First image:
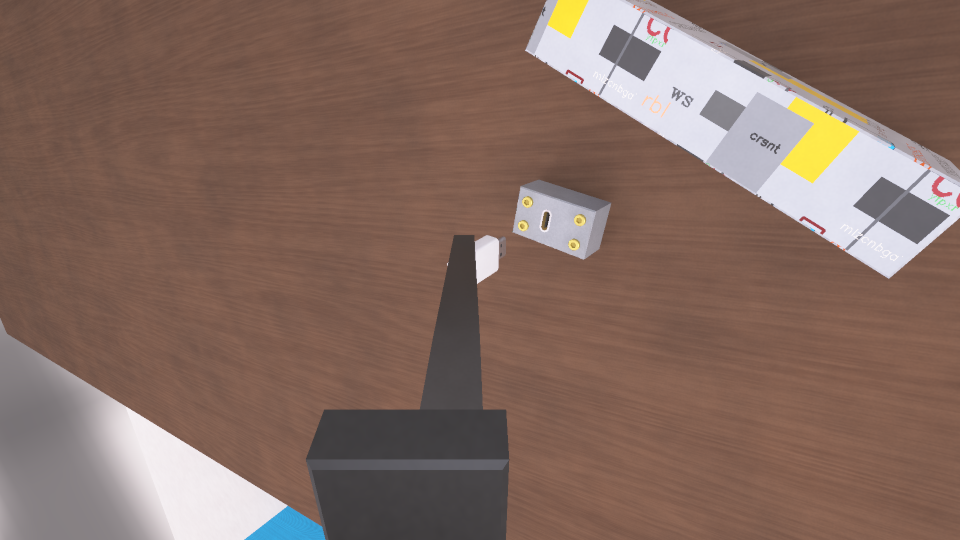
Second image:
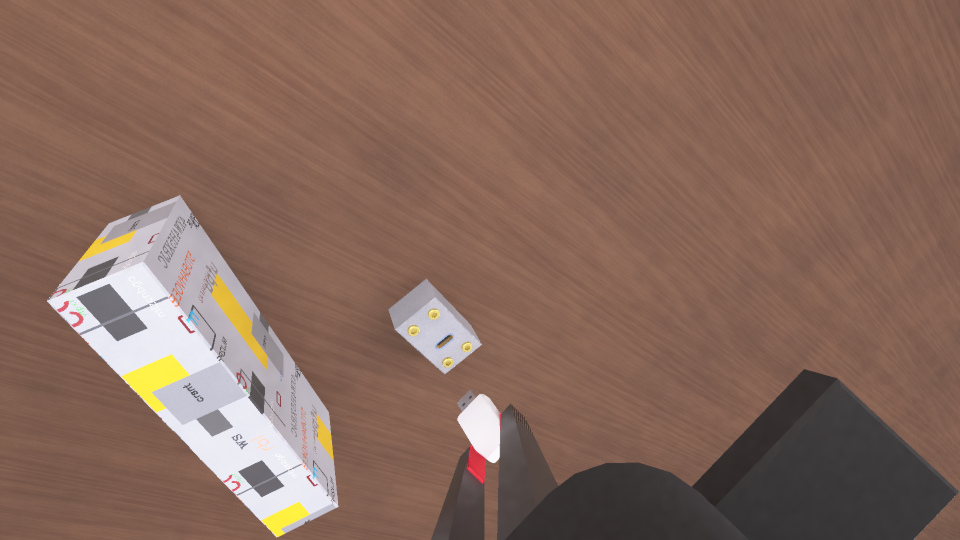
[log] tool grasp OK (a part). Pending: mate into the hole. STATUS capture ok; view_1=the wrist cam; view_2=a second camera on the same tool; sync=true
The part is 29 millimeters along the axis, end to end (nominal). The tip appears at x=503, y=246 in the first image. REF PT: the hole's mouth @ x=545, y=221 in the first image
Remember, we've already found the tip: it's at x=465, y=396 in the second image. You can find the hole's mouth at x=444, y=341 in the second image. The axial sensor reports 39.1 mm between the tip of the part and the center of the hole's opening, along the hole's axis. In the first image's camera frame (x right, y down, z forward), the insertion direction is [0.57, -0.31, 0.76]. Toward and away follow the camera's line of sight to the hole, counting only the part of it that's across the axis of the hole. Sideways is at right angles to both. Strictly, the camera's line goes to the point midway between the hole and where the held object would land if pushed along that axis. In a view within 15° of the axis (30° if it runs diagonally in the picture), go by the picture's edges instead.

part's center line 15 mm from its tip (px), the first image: x=479, y=260
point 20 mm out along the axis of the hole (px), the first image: x=522, y=232
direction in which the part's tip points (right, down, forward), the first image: [0.62, -0.39, 0.69]
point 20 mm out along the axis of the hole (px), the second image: x=457, y=368
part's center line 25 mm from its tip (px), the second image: x=495, y=441
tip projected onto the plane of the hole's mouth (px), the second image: x=439, y=338
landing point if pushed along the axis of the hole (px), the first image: x=551, y=221
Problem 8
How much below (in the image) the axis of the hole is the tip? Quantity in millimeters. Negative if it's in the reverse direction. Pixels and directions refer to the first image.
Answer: 1.4
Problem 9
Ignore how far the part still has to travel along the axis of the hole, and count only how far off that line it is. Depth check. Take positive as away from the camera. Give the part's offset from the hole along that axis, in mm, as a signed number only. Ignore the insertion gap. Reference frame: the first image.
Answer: -2.6
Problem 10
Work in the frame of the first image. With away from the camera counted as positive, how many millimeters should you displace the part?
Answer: 2.6 mm
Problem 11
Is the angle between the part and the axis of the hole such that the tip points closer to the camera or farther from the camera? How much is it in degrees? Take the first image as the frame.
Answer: closer, 6 degrees
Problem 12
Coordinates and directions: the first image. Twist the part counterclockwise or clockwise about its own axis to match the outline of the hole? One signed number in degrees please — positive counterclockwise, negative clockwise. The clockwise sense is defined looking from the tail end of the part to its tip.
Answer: -5
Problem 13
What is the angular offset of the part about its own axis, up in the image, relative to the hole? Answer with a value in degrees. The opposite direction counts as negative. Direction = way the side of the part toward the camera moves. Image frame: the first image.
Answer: 5
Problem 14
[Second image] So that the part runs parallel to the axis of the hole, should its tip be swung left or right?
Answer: right
